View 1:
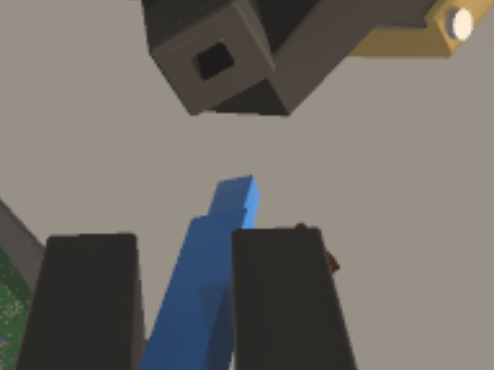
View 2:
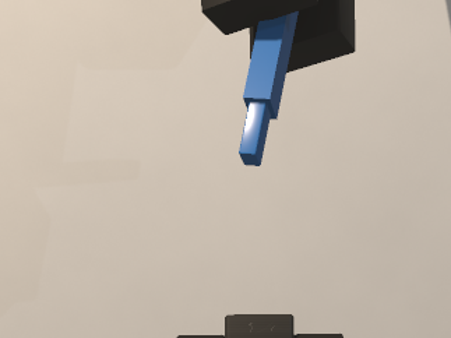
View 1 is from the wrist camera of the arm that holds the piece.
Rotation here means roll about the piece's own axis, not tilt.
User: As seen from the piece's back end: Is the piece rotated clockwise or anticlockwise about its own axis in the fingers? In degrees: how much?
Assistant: anticlockwise, 15°

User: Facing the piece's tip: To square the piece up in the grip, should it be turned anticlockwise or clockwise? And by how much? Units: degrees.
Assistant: anticlockwise, 15°
